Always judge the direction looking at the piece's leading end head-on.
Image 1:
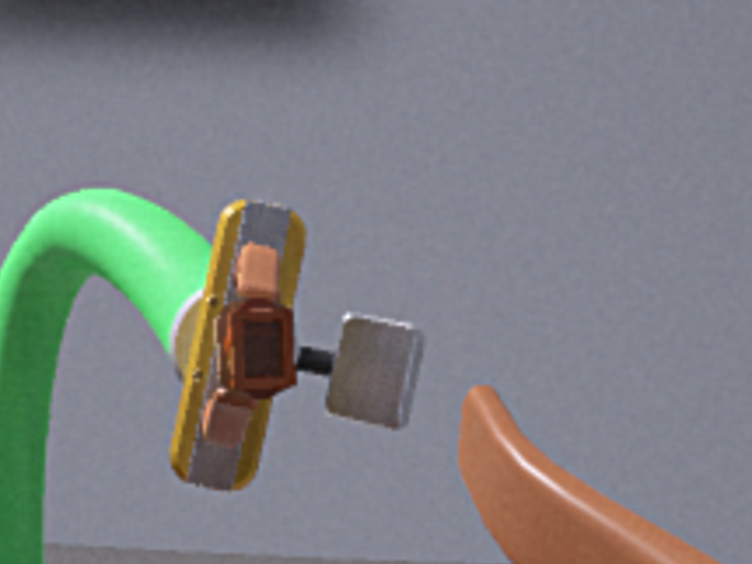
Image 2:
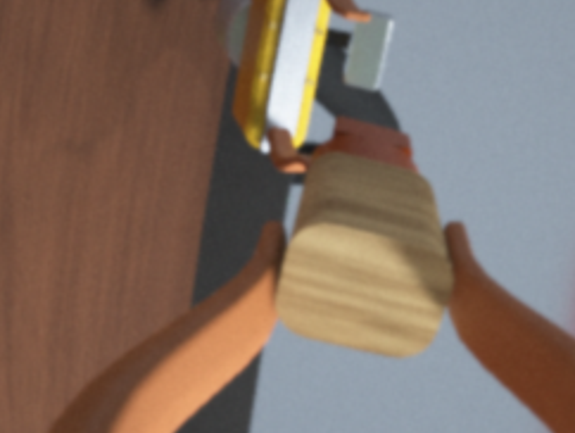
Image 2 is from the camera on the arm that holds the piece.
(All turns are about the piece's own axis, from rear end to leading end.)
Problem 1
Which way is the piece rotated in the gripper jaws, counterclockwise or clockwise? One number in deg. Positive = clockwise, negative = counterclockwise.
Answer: -15
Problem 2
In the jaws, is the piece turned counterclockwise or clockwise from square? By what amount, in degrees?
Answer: Counterclockwise, 15°
